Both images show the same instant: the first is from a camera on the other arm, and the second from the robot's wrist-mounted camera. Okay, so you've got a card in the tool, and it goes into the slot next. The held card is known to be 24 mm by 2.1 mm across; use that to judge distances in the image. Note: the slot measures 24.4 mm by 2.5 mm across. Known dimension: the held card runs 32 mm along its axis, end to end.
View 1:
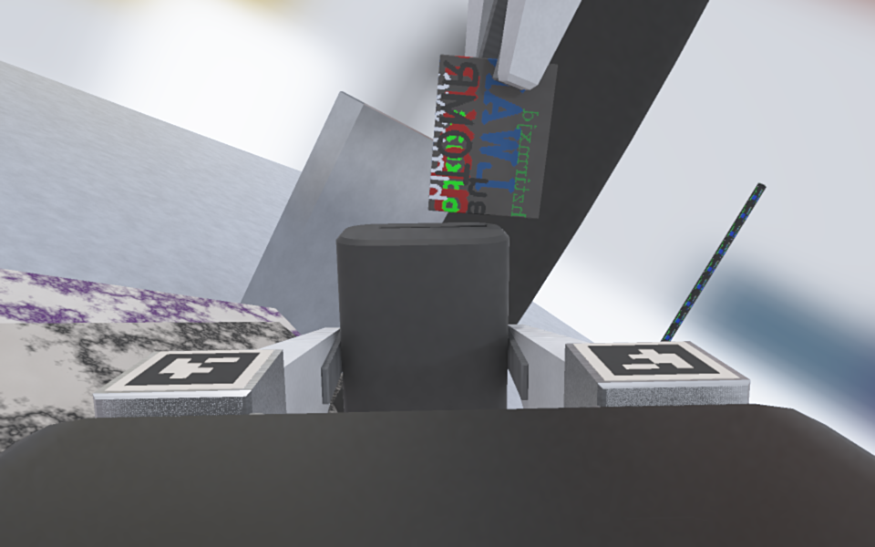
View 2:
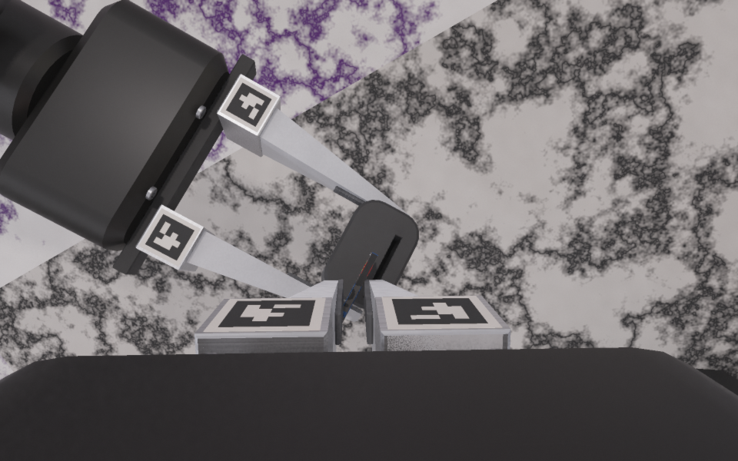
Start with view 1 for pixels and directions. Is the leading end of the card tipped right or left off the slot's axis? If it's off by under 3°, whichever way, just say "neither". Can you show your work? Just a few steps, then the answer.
Leading end at (483, 213)
20 mm back along its center line: (492, 119)
If it were straight, that would be at (483, 119)
The difference has a component of 9.0 px right
At about 4.77 px/mm, that's 9.0 / 4.77 = 1.9 mm
Its back end leans asin(1.9 / 20) = 5° that way, so its leading end points left
Final answer: left
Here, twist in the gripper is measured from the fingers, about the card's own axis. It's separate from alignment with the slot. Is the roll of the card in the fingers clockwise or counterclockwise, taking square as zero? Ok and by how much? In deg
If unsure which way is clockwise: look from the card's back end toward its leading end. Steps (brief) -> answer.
Across its leading end, its midline runs from (428, 209) to (537, 218)
Square in the fingers, that would run from (435, 215) to (526, 212)
So it's rolled about 29° clockwise
Final answer: clockwise, 29°
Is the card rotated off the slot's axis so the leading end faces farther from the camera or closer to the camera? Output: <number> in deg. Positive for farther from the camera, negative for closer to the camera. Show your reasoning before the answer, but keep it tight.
If it were straight, the card would be seen about 83° from end-on
It's seen about 80° from end-on
Its back end leans 83 - 80 = 3° closer to the camera, so its leading end points farther from the camera
Final answer: 3
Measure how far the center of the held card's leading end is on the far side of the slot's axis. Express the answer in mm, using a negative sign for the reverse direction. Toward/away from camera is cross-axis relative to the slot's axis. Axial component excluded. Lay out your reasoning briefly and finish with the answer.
Leading end at (483, 213), slot at (433, 226)
Gap along the axis ≈ 3.4 mm
Pushed straight in, it lands at (482, 229)
Its miss has a component of 3.1 px closer to the camera
Scale that way ≈ 0.67 px/mm
Offset = 3.1 / 0.67 = 4.6 mm
Final answer: -4.6
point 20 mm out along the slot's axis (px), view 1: (432, 136)
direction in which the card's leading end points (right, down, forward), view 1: [-0.08, 0.96, 0.28]
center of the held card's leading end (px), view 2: (356, 287)
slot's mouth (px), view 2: (382, 267)
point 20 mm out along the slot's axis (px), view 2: (391, 263)
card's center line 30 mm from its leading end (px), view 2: (354, 291)
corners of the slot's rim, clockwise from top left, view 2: (395, 234), (401, 238), (369, 300), (363, 297)
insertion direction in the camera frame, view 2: [-0.11, 0.12, 0.99]
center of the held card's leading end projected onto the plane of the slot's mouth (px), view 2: (355, 287)
